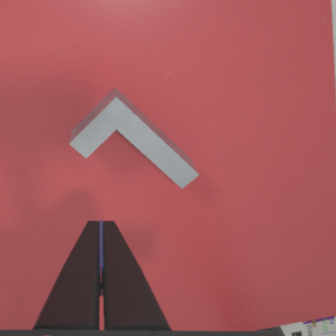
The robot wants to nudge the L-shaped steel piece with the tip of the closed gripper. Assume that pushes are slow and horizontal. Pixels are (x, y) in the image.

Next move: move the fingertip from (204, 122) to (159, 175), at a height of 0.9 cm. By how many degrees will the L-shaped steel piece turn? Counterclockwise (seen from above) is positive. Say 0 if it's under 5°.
-36
